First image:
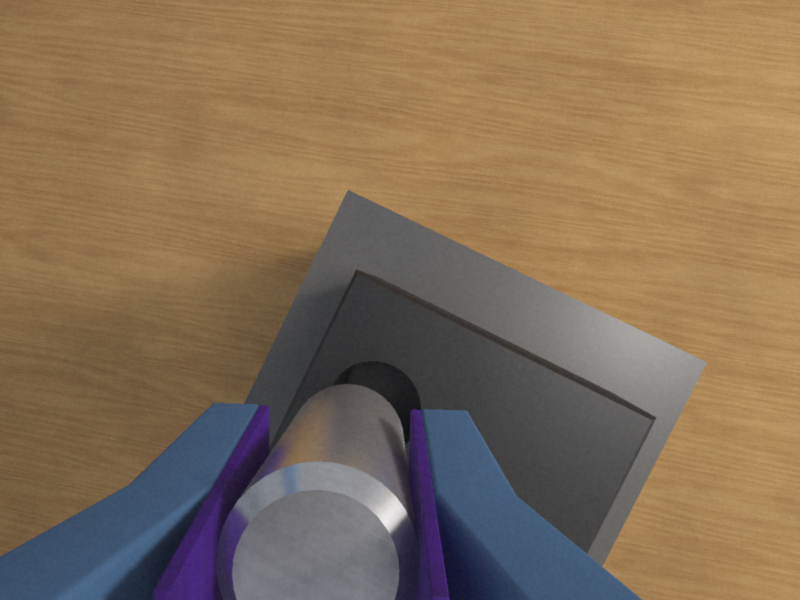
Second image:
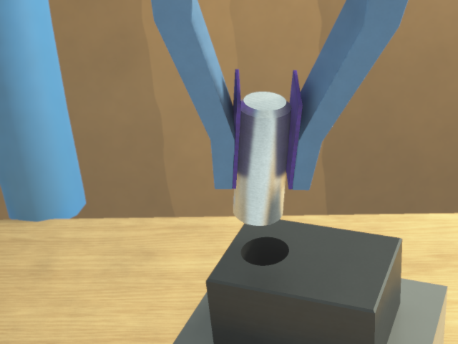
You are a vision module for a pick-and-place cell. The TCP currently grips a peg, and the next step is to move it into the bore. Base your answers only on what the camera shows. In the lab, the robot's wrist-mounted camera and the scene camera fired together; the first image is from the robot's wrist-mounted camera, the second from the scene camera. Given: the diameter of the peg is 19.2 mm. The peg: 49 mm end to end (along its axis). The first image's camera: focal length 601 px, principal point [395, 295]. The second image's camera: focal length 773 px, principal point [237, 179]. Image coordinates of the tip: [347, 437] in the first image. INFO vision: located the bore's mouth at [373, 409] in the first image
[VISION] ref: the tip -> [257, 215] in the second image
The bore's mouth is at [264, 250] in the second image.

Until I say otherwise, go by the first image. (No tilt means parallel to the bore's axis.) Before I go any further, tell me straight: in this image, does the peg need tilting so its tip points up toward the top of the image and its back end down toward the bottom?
No
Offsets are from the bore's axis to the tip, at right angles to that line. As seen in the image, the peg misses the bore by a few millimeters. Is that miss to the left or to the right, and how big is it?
To the left, 1.9 mm
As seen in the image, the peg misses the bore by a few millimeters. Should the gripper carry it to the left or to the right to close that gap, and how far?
To the right, 1.9 mm
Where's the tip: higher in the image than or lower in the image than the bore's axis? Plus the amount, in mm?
1.7 mm lower
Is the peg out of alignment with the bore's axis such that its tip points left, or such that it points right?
left
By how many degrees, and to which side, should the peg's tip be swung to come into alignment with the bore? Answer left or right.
7 degrees, right
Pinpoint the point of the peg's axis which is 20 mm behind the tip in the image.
[339, 473]
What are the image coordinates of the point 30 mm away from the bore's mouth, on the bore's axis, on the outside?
[346, 442]
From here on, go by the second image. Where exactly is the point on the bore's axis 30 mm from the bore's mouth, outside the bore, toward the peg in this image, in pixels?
[260, 187]
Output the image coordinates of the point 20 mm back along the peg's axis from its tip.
[260, 171]
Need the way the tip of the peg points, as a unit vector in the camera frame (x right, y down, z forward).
[-0.04, 0.85, 0.53]
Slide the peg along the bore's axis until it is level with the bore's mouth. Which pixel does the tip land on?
[260, 254]
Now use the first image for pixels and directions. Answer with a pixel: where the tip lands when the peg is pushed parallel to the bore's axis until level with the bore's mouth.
[363, 417]
